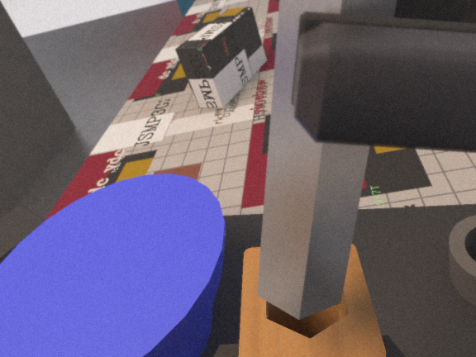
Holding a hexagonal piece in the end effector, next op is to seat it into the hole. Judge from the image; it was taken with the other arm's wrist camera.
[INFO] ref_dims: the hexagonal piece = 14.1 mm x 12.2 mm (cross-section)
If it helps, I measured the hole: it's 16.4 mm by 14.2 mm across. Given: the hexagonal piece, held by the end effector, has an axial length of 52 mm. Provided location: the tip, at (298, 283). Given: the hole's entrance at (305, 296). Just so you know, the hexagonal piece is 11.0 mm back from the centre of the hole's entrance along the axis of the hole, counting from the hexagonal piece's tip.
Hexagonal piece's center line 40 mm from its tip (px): (331, 21)
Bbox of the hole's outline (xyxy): [265, 262, 347, 336]
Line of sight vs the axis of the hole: 40°
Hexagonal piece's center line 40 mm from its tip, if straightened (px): (292, 24)
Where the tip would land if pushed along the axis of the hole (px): (299, 331)
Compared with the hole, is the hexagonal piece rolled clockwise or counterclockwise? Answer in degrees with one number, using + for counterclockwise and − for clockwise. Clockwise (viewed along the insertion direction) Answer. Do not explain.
-5
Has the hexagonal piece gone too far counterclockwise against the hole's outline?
No
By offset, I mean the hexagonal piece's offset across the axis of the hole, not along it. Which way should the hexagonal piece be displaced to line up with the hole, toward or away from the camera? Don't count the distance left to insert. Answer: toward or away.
away
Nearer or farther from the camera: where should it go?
farther
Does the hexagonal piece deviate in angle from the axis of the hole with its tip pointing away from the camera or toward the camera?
Toward
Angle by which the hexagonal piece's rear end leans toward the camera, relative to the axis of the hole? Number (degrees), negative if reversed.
-3
